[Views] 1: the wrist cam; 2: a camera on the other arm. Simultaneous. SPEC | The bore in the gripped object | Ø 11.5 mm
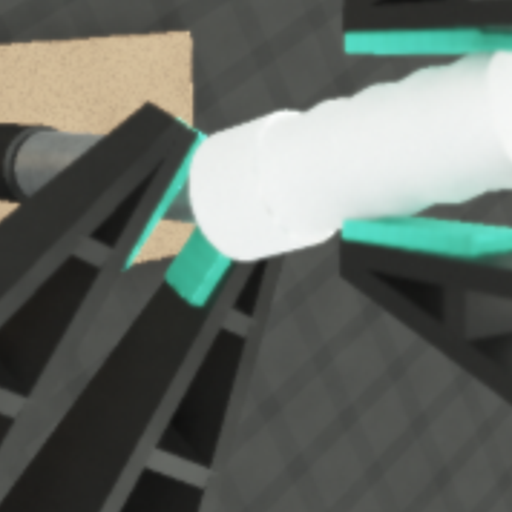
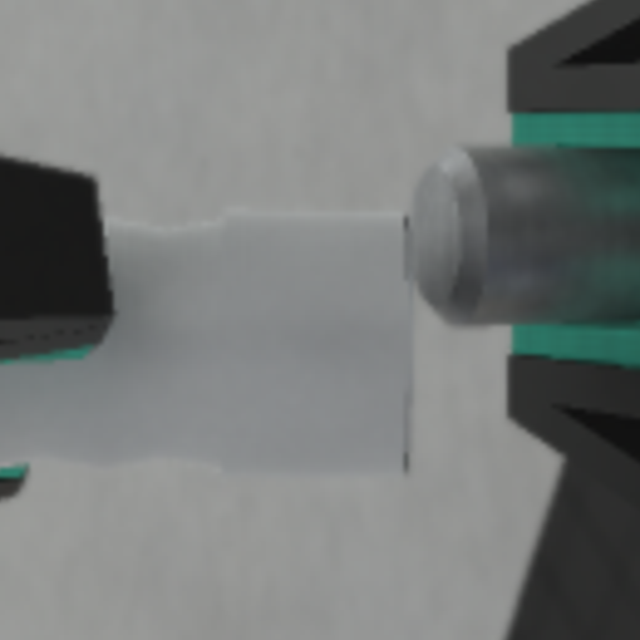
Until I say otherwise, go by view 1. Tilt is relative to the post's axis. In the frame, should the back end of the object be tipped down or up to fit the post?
down
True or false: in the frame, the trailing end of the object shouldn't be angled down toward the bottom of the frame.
False
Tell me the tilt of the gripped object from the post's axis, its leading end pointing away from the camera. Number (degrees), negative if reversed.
-6
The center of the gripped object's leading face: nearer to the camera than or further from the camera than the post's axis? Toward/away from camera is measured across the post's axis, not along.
Nearer
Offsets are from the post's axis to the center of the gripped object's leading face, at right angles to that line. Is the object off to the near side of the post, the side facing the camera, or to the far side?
near
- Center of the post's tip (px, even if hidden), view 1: [263, 189]
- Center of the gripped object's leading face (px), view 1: [235, 195]
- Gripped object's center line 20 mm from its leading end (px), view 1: [369, 156]
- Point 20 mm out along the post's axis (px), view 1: [381, 202]
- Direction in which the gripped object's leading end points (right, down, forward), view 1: [-0.76, 0.28, 0.59]
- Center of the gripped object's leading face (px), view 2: [406, 343]
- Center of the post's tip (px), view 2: [433, 237]
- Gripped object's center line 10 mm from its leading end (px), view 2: [228, 343]
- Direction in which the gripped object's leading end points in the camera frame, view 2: [1.00, 0.01, 0.08]
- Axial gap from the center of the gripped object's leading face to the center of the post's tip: 3 mm
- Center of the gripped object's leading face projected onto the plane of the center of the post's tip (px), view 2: [454, 342]
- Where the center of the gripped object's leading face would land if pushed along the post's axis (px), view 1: [219, 194]
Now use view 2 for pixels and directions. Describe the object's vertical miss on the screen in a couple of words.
Too far down
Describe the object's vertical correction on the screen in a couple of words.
Move it up
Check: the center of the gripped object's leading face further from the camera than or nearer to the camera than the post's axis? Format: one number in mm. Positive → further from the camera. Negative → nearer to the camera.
-3
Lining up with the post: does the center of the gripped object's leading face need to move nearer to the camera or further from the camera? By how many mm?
Further, 3 mm
